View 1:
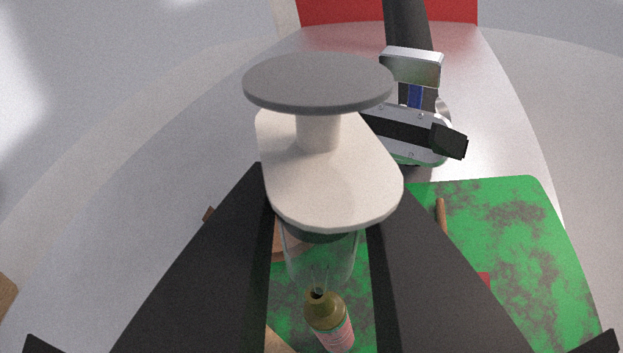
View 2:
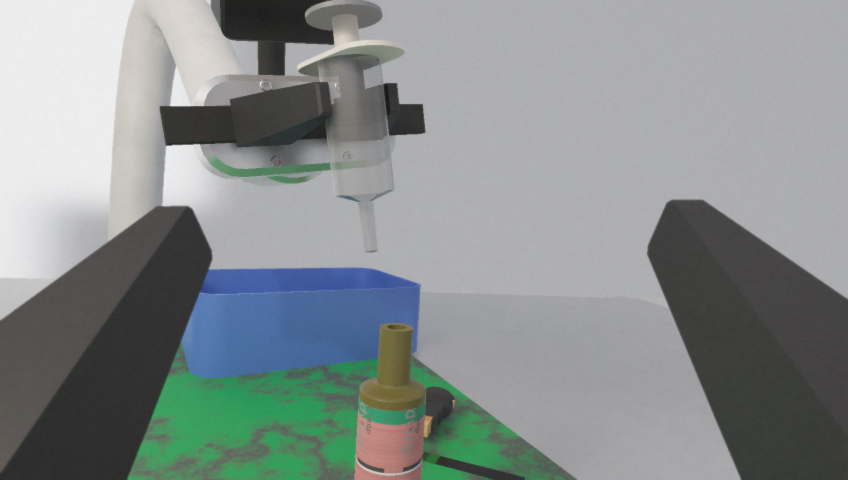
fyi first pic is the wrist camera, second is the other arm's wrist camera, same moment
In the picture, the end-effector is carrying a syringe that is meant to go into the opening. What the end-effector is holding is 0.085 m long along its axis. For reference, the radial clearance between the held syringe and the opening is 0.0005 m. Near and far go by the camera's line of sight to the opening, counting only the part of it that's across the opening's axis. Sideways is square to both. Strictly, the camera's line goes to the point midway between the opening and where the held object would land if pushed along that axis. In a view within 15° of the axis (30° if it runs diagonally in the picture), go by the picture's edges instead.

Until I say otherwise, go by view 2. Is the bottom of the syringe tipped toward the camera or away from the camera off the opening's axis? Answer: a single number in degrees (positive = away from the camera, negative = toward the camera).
3.6
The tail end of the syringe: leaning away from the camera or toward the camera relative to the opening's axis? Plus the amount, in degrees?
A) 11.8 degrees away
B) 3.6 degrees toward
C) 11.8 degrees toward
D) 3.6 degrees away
B
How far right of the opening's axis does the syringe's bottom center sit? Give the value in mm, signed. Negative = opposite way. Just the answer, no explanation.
-10.9
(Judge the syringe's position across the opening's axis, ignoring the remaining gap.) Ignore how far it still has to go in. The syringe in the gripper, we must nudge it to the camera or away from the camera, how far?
To the camera, 7.0 mm.
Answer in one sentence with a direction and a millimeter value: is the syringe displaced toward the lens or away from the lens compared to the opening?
It is displaced 7.0 mm away from the lens.
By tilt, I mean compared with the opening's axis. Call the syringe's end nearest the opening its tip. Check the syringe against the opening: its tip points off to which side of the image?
Right
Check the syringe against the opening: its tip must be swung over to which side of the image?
Left
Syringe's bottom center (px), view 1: (320, 289)
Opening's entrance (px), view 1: (316, 293)
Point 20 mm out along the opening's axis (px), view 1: (308, 274)
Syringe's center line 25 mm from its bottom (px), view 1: (319, 257)
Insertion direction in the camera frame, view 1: [0.19, 0.73, 0.66]
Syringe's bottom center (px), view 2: (371, 251)
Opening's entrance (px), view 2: (396, 327)
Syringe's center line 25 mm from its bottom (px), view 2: (363, 185)
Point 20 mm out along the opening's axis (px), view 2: (399, 273)
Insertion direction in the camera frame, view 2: [-0.06, 1.00, 0.06]
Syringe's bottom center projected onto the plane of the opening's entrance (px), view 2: (367, 321)
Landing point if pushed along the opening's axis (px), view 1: (330, 312)
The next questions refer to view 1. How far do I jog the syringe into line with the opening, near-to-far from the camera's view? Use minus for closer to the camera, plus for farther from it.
+12.8 mm
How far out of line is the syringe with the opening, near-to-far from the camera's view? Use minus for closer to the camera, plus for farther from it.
-12.8 mm
